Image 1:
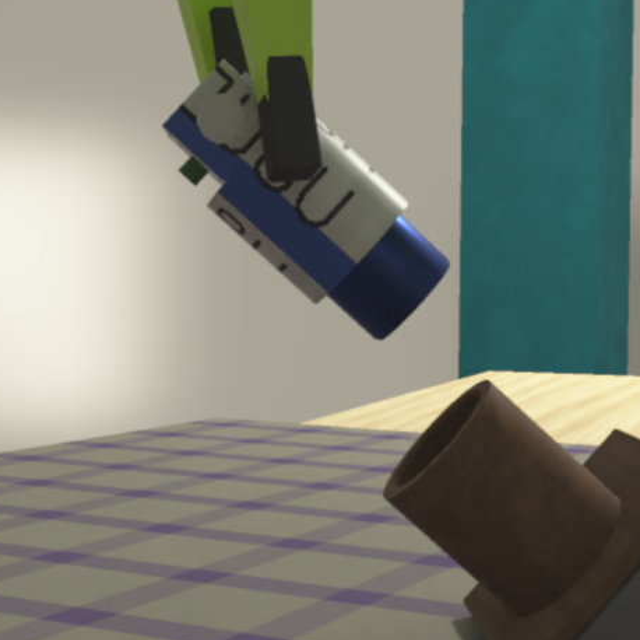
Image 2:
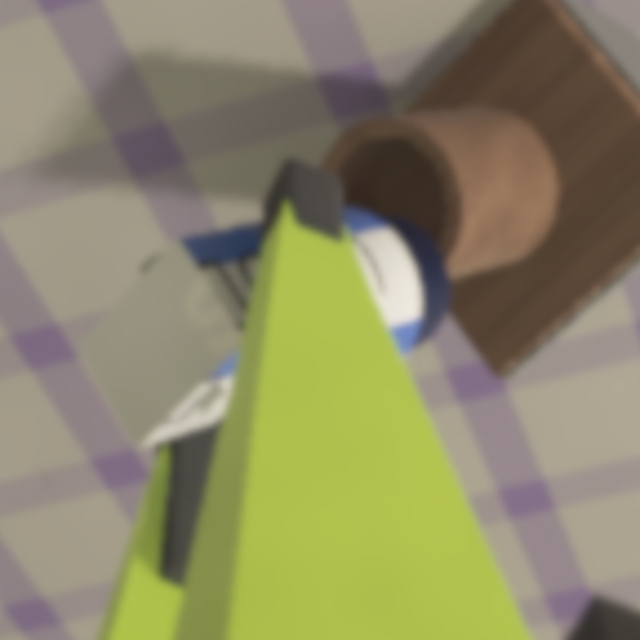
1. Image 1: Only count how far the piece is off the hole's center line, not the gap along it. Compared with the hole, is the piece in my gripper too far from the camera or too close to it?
It's too far from the camera.
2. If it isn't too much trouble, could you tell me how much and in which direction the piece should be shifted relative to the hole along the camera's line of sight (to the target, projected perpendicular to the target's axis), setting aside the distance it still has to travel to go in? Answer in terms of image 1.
4.5 mm toward the camera
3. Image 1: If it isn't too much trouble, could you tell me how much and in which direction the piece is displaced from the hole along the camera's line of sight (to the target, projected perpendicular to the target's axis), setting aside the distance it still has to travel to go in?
4.5 mm away from the camera
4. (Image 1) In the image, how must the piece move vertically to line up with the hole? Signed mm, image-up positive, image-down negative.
-14.6 mm
